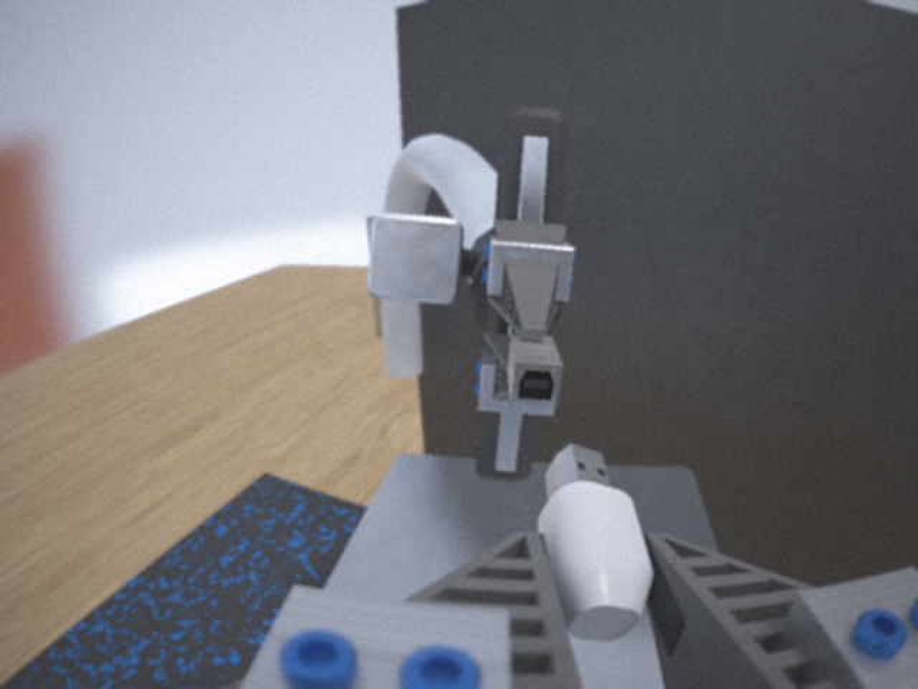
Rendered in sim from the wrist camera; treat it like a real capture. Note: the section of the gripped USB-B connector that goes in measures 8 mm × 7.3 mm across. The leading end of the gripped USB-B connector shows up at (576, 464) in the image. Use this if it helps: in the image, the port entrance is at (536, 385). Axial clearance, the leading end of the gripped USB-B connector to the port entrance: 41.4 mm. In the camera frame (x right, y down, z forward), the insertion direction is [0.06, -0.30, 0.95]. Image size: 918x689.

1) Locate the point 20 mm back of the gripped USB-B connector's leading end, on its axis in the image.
(592, 553)
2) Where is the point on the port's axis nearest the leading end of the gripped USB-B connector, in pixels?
(555, 478)
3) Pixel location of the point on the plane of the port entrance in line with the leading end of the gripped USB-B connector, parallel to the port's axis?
(550, 375)
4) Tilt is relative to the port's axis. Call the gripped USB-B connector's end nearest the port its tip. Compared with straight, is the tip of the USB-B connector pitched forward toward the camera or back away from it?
The tip is pitched forward toward the camera.
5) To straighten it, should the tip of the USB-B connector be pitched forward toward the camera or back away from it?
The tip should be pitched back away from the camera.
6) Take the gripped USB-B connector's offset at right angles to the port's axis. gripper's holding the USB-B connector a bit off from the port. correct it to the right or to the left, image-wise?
to the left
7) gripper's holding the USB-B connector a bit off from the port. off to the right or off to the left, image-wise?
to the right
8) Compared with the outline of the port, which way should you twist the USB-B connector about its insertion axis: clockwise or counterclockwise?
Twist it counterclockwise.
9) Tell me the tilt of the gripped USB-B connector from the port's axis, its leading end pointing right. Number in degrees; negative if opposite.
2.4
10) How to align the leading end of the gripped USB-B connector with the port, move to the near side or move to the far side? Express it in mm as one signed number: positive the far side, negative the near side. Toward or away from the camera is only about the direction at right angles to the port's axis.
2
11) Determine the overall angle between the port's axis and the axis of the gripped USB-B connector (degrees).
6.3
